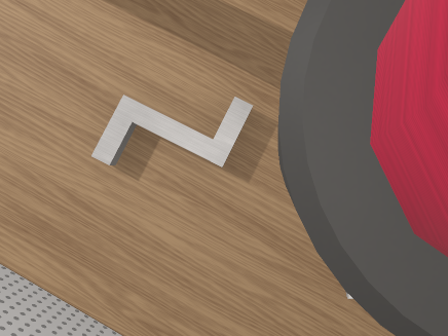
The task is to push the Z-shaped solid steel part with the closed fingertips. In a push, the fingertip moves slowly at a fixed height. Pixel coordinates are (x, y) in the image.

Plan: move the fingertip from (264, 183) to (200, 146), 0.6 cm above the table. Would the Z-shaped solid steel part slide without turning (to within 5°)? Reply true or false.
true
